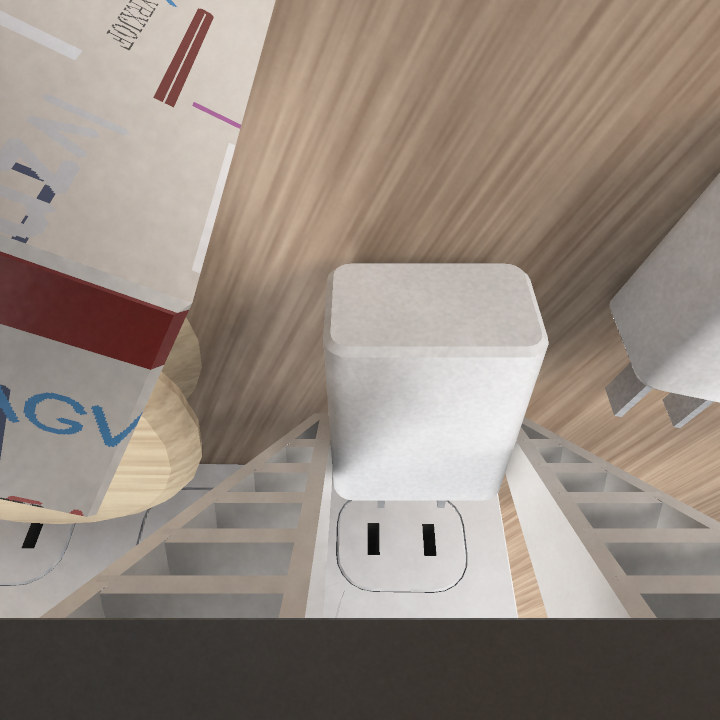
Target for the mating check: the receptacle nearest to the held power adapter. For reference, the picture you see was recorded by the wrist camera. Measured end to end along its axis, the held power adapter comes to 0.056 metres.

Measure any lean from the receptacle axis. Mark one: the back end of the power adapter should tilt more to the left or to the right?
right
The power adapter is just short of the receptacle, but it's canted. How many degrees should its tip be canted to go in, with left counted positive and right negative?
+3°
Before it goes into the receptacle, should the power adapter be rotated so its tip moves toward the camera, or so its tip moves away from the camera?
It should be rotated so its tip moves away from the camera.
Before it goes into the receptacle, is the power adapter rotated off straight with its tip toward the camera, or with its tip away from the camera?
It's rotated with its tip toward the camera.
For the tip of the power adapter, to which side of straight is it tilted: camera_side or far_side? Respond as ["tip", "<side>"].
["tip", "camera_side"]
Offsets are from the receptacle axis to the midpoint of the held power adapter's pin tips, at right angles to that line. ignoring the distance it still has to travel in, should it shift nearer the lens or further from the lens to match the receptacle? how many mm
nearer the lens, 5 mm
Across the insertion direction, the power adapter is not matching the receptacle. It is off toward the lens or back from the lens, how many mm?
Back from the lens, 5 mm.
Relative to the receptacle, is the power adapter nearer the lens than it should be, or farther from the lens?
Farther
